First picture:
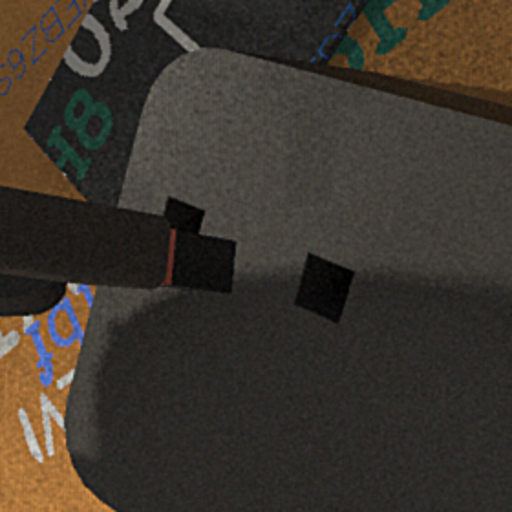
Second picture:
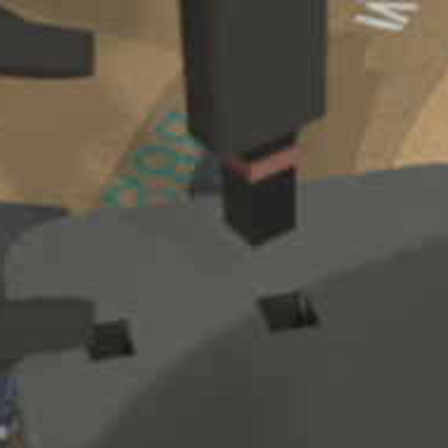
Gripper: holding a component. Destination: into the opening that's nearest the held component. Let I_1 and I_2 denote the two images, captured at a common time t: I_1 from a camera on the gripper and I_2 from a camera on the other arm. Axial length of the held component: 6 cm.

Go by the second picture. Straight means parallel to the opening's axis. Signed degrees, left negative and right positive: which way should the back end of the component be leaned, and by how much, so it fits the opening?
+6°

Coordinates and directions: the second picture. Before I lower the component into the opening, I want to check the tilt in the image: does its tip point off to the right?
Yes

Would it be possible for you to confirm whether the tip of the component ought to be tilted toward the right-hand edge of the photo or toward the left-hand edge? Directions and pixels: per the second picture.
It ought to be tilted toward the left-hand edge.

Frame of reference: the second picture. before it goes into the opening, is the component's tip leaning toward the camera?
yes

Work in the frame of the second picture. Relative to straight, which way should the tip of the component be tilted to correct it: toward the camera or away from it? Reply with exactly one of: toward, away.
away

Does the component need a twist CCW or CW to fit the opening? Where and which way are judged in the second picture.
It needs an 18° twist CW.

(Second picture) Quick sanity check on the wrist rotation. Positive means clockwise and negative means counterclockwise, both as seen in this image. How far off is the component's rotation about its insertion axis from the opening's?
-18°

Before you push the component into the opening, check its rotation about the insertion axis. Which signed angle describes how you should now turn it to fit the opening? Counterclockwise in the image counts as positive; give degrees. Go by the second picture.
-18°

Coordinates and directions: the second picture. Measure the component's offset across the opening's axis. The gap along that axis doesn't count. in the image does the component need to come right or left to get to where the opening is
right

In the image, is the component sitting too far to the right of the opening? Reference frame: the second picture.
No

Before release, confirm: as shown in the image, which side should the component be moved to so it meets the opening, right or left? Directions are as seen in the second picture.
Right
